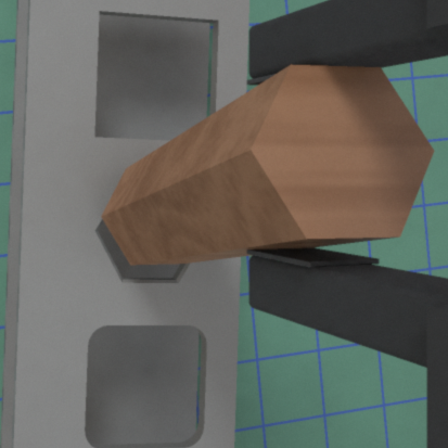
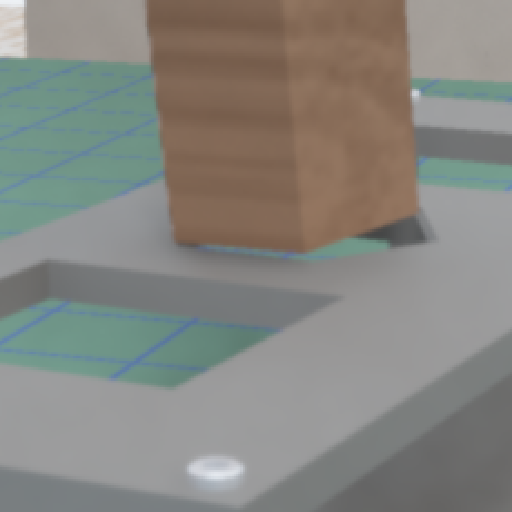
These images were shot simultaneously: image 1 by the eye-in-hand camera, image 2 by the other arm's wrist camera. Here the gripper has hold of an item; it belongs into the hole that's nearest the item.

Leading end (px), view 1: (154, 215)
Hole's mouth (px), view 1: (152, 232)
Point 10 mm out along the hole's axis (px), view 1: (161, 234)
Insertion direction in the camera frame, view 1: [-0.17, 0.00, 0.99]
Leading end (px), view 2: (289, 202)
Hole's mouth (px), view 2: (303, 225)
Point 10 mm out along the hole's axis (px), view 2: (303, 154)
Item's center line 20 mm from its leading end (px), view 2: (276, 59)
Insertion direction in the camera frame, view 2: [0.01, 0.93, 0.36]
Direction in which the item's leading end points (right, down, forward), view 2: [0.09, 0.87, 0.49]
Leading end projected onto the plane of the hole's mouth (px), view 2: (289, 235)
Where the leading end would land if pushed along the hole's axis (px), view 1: (150, 215)

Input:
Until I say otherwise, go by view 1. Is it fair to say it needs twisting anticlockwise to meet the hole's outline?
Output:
No

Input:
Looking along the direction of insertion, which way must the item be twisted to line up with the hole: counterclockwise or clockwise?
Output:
clockwise

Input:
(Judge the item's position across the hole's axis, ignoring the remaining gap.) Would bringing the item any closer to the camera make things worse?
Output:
Yes

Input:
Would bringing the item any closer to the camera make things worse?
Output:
Yes

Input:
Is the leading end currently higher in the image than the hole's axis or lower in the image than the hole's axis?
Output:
Higher
